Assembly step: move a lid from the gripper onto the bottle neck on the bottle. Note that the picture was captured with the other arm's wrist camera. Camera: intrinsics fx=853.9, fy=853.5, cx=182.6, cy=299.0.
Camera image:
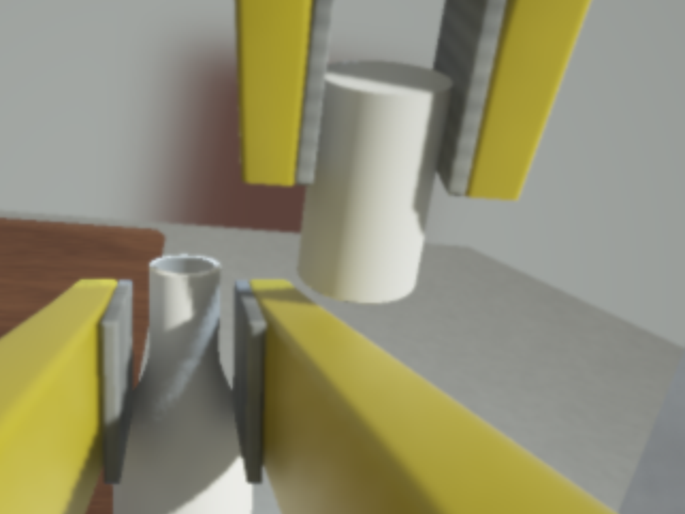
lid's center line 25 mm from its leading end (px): (381, 101)
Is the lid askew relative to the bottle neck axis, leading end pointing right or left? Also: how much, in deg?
left, 3 degrees
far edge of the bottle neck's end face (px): (188, 255)
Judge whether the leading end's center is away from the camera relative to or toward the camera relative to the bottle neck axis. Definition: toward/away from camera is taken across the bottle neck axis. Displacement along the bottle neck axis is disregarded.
toward
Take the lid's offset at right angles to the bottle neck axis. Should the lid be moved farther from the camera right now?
Yes
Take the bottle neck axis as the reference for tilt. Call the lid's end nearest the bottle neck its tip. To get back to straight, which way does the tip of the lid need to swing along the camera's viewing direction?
Toward the camera
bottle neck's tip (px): (184, 264)
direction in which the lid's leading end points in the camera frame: [-0.04, 0.87, 0.49]
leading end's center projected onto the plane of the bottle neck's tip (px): (353, 289)
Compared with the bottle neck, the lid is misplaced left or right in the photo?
Right
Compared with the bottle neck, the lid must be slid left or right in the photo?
Left
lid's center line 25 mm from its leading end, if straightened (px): (369, 95)
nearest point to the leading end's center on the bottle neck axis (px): (185, 252)
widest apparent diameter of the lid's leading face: 118 px
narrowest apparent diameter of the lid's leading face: 52 px
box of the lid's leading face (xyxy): [296, 251, 414, 304]
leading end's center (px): (354, 276)
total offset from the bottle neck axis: 26.7 mm
